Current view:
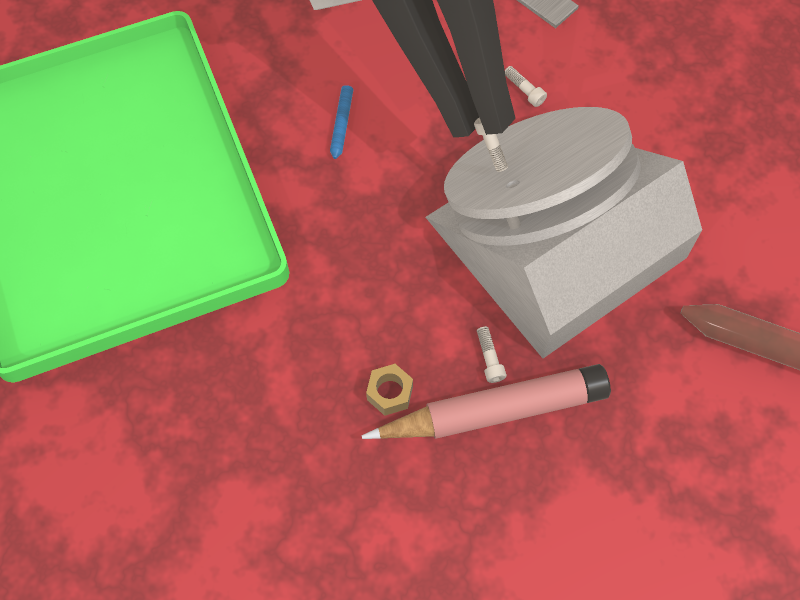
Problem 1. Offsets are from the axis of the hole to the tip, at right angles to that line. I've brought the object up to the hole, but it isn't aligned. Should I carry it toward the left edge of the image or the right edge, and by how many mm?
The right edge, 2.0 mm
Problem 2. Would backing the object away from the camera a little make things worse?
Yes
